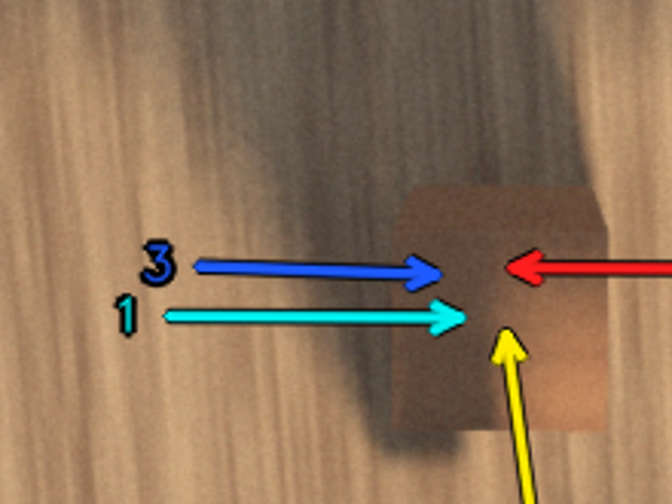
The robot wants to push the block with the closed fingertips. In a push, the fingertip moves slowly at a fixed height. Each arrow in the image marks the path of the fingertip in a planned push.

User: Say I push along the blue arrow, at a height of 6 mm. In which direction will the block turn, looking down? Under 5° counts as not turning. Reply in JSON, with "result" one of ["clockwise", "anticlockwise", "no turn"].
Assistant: {"result": "no turn"}
